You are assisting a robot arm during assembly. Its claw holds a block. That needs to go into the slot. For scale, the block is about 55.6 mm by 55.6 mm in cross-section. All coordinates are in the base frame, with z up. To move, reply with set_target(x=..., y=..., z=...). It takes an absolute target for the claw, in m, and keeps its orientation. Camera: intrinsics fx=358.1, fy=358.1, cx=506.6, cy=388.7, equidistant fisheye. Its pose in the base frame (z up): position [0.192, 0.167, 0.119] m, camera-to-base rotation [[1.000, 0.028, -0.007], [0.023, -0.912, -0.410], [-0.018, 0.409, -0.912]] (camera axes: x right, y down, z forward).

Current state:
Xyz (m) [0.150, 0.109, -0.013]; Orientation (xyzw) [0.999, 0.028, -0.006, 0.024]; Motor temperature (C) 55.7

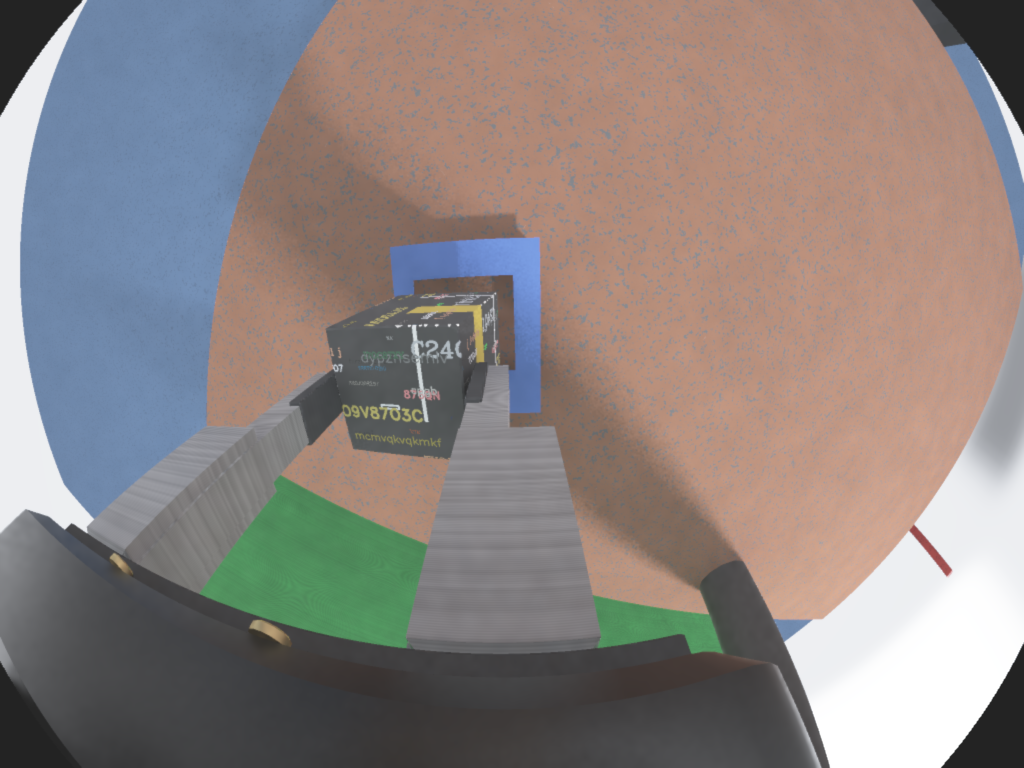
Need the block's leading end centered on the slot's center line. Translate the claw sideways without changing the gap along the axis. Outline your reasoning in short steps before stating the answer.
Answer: Now at [0.150, 0.109, -0.013]
Move by [0.004, 0.001, 0.000]
x: 0.150 + 0.004 = 0.154
y: 0.109 + 0.001 = 0.110
z: -0.013 + 0.000 = -0.013
So: set_target(x=0.154, y=0.110, z=-0.013)
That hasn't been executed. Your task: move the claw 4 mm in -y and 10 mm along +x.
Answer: set_target(x=0.160, y=0.105, z=-0.013)
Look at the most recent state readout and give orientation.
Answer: [0.999, 0.028, -0.006, 0.024]
